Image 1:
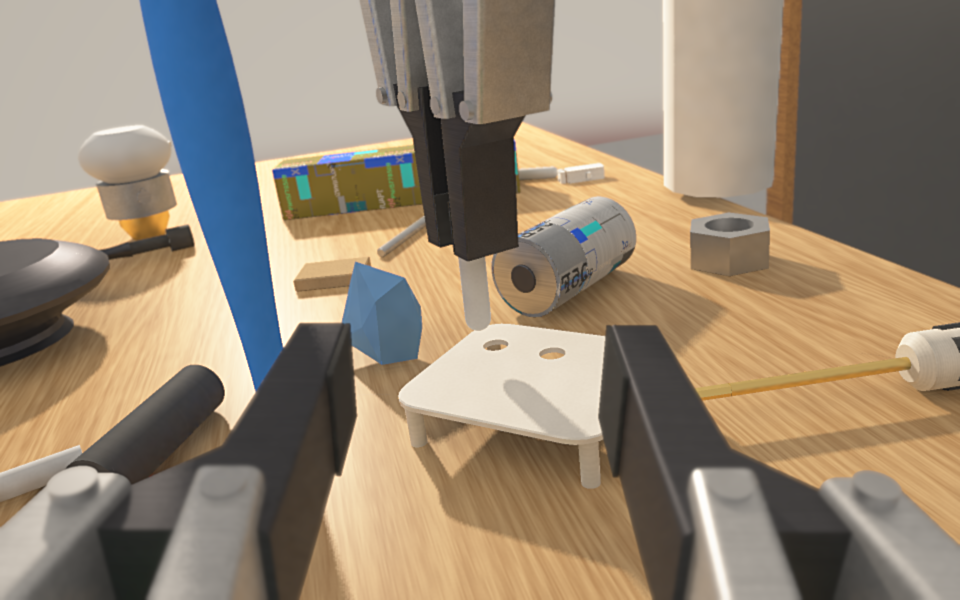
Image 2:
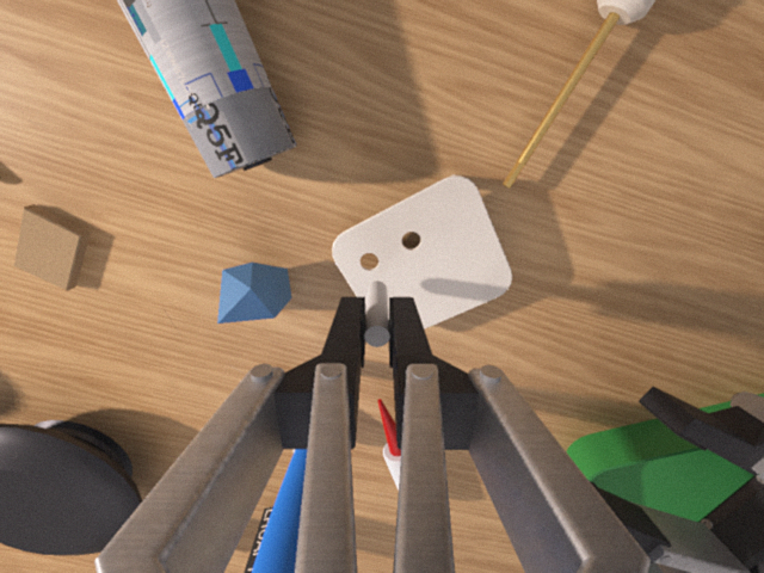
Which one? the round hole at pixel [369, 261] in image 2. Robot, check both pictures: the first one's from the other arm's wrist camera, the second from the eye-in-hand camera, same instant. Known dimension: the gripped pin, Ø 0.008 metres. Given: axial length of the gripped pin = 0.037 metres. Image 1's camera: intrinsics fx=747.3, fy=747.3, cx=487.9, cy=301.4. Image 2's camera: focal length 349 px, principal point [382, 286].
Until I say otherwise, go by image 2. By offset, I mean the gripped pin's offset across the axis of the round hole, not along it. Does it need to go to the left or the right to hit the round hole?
left

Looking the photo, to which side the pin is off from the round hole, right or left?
Right

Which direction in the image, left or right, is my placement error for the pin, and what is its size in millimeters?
Right, 4 mm

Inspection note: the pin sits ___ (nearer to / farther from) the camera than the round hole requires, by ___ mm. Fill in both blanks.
Farther from, 7 mm

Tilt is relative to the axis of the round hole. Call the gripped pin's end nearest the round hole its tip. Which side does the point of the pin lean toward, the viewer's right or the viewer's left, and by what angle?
The viewer's left, 2°
